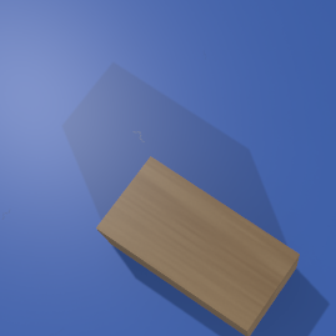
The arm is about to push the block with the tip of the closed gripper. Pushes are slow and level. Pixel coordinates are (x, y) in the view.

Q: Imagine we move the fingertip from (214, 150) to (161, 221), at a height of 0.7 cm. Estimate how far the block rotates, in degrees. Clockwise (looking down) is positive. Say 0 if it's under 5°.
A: -28
